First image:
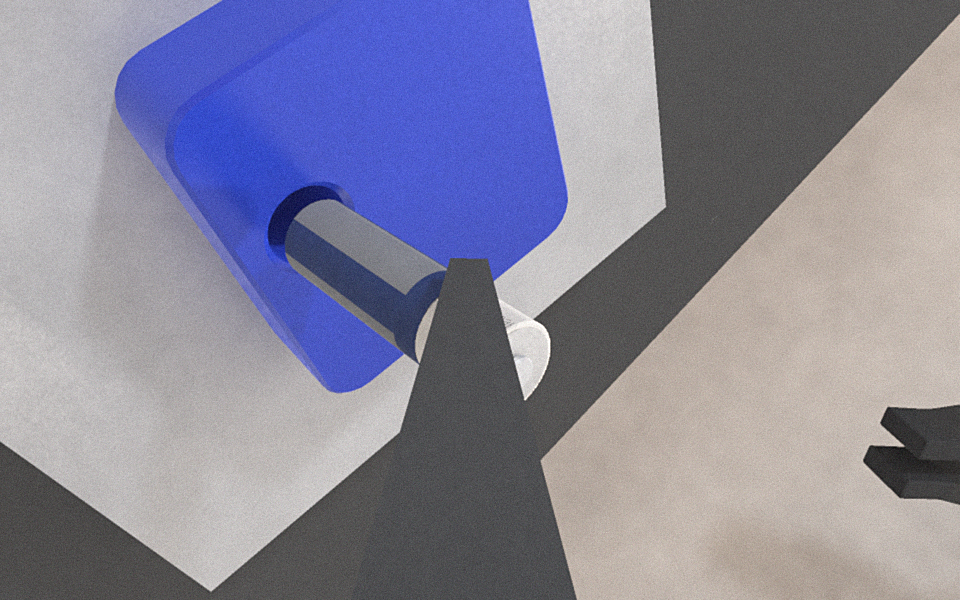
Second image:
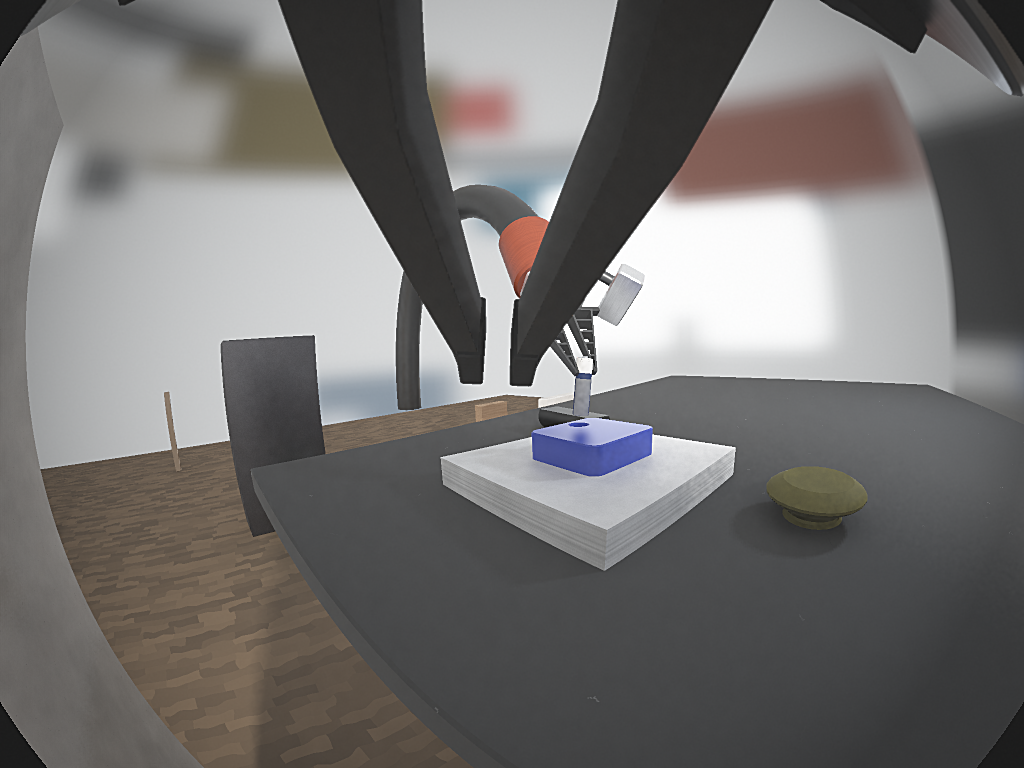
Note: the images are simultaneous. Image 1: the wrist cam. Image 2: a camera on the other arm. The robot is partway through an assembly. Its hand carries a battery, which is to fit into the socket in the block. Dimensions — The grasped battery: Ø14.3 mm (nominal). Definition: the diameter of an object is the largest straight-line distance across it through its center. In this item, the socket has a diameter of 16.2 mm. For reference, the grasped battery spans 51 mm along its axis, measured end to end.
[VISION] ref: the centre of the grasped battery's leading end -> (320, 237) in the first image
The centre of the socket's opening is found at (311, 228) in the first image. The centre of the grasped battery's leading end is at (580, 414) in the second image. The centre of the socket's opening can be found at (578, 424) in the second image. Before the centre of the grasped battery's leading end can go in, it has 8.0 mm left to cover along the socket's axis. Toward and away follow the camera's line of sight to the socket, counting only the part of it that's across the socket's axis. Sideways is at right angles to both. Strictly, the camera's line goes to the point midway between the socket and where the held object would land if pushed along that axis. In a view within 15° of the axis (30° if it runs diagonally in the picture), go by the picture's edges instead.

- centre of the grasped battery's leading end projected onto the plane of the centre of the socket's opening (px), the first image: (298, 218)
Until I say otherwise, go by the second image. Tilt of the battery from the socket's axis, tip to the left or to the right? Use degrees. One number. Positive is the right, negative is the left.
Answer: -6
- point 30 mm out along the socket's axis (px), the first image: (403, 310)
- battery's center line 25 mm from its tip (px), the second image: (582, 386)
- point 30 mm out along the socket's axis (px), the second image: (578, 390)
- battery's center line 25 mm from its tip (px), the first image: (404, 295)
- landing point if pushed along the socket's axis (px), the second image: (580, 423)
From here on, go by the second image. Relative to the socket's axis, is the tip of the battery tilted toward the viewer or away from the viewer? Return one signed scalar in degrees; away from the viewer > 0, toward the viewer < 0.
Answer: -1
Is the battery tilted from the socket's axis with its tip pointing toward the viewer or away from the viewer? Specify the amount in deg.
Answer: 1° toward
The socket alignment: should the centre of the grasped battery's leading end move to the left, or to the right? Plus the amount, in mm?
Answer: 2 mm left
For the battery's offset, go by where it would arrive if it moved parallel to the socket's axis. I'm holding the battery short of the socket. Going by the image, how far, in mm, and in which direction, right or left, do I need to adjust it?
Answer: 2 mm, left
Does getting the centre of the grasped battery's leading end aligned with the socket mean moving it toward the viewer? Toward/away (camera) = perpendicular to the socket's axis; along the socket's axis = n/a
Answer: yes
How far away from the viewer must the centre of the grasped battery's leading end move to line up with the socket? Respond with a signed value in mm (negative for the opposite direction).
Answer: -4
